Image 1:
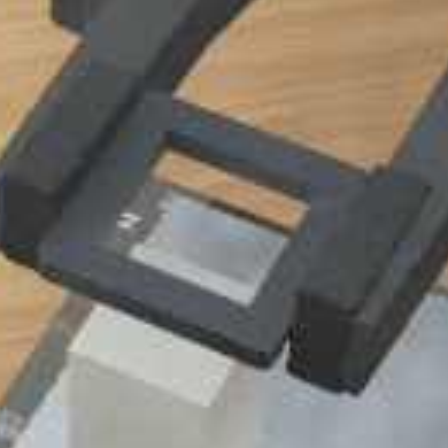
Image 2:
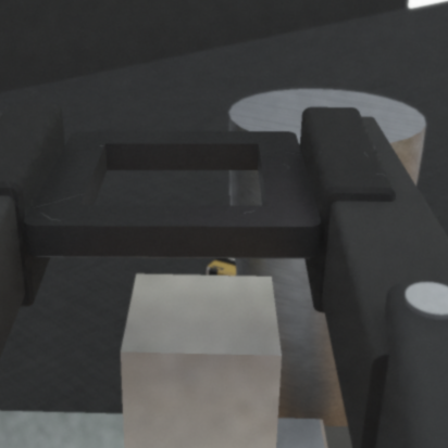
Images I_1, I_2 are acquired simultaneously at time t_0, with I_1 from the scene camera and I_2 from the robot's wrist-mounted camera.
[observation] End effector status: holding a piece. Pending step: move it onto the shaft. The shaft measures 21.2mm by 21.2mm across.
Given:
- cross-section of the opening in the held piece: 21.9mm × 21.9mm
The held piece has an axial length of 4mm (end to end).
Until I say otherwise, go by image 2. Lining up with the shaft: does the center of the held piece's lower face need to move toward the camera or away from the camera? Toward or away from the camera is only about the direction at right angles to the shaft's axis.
Away
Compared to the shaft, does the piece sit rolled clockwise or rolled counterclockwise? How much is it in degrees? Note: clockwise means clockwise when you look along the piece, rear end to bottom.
0 degrees
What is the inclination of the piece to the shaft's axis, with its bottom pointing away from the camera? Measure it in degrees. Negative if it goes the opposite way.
0
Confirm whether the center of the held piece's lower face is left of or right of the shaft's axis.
Left
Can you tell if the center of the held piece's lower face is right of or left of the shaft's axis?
Left
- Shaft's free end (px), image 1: [171, 322]
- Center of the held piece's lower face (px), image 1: [205, 234]
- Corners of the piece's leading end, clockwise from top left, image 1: [148, 107], [374, 194], [268, 375], [32, 276]
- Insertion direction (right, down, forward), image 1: [0.04, 0.63, 0.77]
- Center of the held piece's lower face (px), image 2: [178, 200]
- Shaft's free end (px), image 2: [202, 311]
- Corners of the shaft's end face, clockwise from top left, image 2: [136, 274], [271, 276], [281, 355], [120, 351]
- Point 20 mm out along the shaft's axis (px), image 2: [203, 183]
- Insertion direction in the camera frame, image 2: [0.00, 0.92, 0.39]
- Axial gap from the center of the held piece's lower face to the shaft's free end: 18.4 mm
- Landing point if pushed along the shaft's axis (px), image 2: [178, 318]
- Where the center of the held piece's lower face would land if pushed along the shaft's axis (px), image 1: [200, 319]
